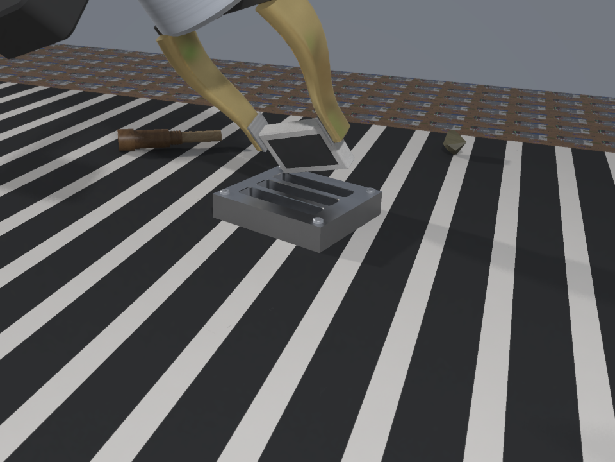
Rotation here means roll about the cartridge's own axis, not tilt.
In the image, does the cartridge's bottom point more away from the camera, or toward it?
Away

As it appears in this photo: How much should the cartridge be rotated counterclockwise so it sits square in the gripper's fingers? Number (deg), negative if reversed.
0
